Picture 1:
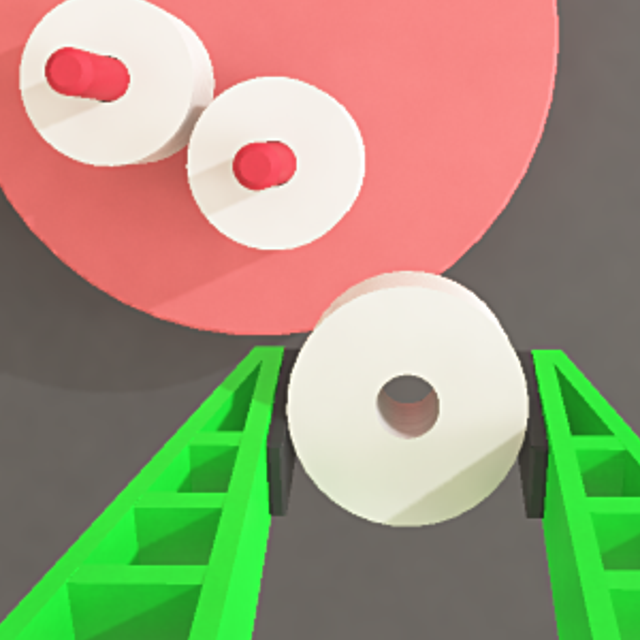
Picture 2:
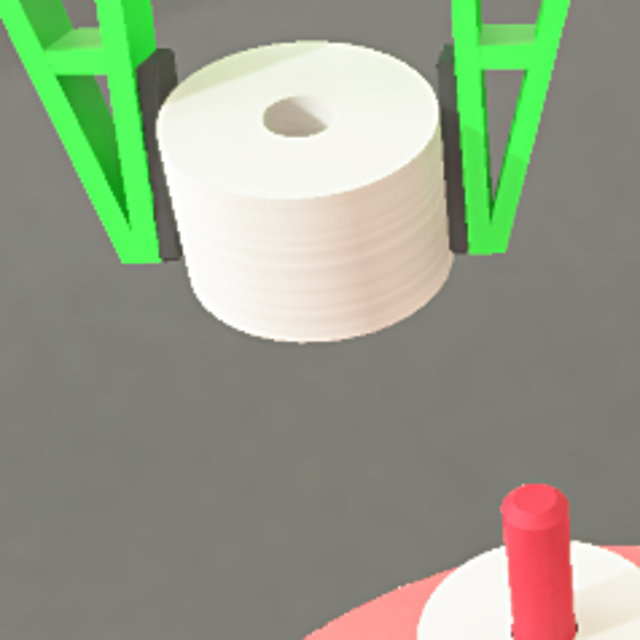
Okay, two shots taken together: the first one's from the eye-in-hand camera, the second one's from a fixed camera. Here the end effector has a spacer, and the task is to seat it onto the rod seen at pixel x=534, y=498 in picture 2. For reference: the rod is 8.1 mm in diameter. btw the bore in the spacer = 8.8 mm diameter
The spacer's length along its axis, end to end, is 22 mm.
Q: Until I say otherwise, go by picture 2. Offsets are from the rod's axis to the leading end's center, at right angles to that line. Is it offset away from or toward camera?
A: Away
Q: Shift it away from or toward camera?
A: Toward
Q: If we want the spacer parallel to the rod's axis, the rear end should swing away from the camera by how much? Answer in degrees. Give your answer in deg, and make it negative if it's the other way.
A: 1.2
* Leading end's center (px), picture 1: [407, 375]
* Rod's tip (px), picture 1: [255, 166]
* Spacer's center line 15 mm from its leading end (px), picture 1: [407, 396]
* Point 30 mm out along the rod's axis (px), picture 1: [224, 171]
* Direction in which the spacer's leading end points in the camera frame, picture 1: [0.00, -0.03, 1.00]
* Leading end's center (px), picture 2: [323, 259]
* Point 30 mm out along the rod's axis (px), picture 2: [520, 306]
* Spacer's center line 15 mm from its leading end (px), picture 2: [307, 163]
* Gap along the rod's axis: 13 mm
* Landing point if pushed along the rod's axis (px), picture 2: [336, 339]
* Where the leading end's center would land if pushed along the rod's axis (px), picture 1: [408, 358]
